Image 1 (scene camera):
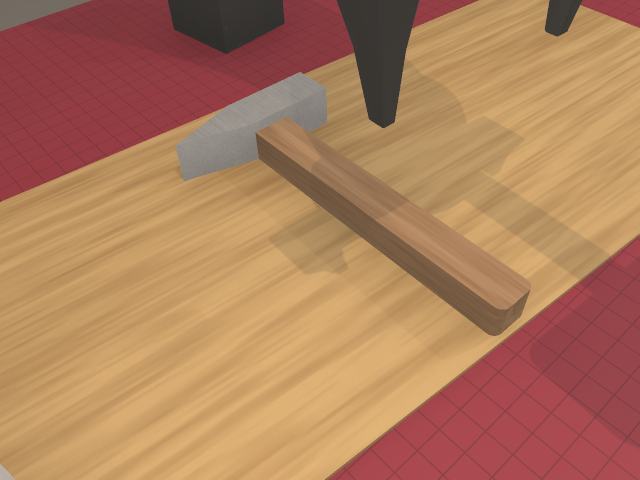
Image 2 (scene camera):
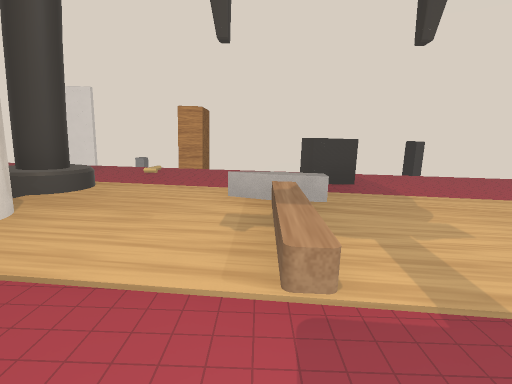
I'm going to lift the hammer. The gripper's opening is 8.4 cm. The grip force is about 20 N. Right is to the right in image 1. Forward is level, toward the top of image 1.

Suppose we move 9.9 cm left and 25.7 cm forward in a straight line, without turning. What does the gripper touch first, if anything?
Nothing
